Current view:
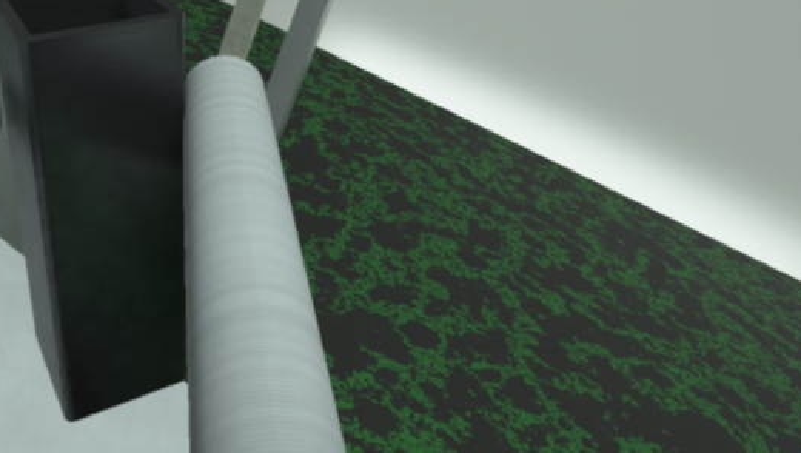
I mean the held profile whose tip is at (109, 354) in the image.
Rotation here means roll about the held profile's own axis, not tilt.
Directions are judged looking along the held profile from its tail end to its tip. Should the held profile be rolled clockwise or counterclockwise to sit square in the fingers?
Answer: Clockwise
